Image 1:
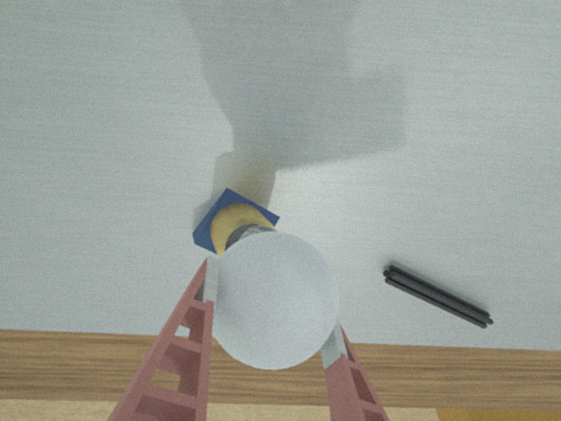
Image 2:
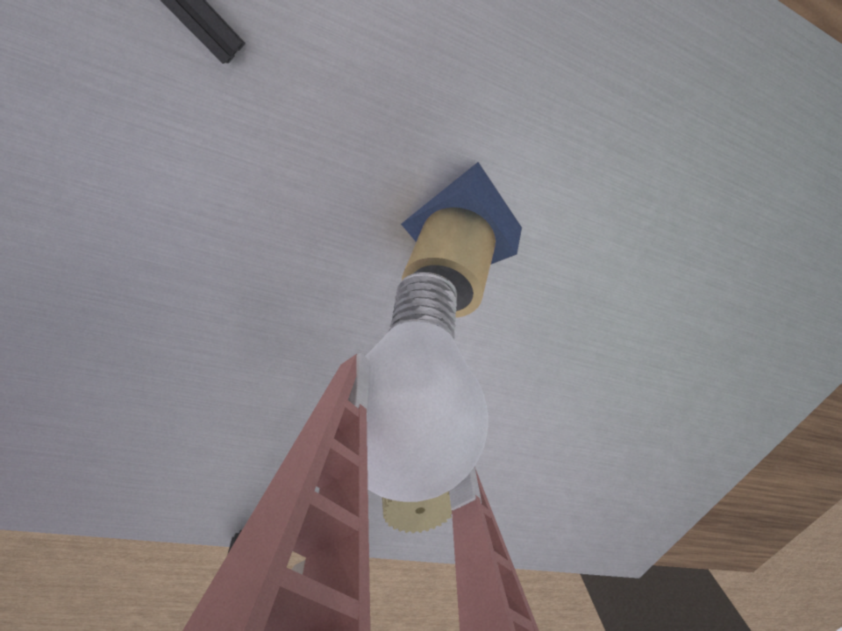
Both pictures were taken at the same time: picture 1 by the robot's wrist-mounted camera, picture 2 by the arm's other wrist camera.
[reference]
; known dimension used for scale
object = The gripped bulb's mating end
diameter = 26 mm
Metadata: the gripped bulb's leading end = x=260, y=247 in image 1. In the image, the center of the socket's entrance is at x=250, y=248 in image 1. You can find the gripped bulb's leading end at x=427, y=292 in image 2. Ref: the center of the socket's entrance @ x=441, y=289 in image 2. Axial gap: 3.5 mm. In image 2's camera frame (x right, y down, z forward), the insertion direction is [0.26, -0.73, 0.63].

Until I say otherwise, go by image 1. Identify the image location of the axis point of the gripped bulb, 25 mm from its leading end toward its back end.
x=264, y=265

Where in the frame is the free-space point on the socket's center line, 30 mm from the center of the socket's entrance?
x=263, y=268

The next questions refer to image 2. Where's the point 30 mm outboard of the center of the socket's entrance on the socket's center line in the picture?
x=423, y=344

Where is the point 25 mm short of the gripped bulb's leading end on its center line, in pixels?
x=420, y=340

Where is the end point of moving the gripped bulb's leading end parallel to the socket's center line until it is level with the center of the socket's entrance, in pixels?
x=429, y=286

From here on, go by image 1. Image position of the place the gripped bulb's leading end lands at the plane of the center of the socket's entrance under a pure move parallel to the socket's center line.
x=259, y=245

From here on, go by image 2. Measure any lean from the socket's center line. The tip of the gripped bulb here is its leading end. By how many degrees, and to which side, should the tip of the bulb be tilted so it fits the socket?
9° to the right

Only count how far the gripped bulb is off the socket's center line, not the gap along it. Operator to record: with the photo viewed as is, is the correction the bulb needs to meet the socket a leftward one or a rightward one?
Rightward

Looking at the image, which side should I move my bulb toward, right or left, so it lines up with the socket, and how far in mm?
Right, 5.2 mm
